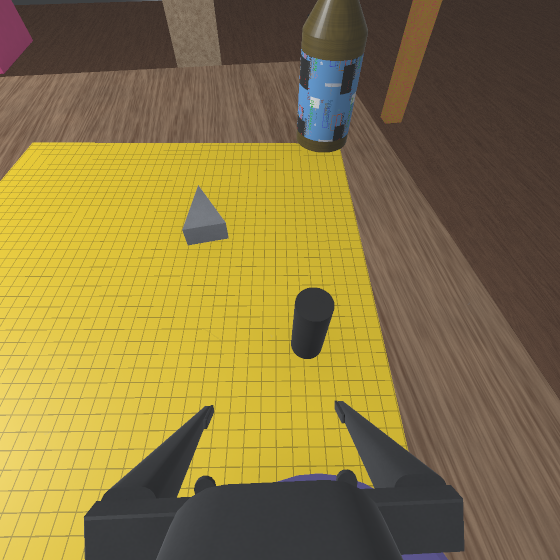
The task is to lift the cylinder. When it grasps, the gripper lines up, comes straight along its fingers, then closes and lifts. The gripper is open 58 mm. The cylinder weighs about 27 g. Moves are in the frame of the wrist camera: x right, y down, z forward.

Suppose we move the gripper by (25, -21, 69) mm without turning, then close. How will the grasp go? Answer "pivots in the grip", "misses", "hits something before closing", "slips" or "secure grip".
secure grip

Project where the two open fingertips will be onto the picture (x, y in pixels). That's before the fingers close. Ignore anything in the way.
(270, 336) and (351, 334)

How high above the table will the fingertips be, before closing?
27 mm

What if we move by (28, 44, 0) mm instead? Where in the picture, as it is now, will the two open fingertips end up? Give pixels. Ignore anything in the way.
(271, 501) and (391, 496)

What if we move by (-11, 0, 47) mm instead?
(212, 377) and (303, 374)

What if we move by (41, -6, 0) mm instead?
(298, 396) and (417, 392)

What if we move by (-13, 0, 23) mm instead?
(200, 391) and (304, 387)
